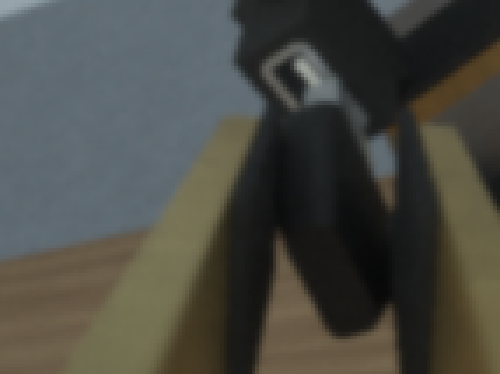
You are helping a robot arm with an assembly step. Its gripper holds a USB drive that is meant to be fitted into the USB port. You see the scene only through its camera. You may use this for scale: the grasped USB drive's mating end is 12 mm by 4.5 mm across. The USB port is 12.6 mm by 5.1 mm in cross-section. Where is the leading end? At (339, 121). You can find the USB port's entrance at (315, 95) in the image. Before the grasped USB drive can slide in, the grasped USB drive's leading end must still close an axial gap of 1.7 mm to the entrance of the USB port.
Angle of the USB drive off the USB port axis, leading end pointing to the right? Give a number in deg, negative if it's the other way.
-1
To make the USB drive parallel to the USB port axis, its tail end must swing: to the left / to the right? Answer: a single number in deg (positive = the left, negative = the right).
1
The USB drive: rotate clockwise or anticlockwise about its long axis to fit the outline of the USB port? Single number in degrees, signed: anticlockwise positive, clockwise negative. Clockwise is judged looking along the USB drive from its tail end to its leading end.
14
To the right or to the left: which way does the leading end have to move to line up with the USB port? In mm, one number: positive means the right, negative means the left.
-4
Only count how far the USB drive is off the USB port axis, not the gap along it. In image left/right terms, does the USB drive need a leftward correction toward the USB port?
Yes
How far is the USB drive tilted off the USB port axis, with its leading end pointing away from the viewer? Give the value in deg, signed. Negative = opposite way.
1
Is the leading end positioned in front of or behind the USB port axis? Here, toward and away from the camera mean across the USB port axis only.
Behind
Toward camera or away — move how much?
2 mm toward the camera.
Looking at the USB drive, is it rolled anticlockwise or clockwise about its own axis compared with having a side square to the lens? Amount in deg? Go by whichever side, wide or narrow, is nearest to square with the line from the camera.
25° anticlockwise
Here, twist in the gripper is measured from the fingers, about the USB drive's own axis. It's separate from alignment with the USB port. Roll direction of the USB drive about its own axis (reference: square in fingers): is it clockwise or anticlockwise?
Anticlockwise
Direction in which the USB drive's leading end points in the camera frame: [-0.01, -0.46, 0.89]
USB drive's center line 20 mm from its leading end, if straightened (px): (331, 209)
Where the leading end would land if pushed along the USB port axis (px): (340, 114)
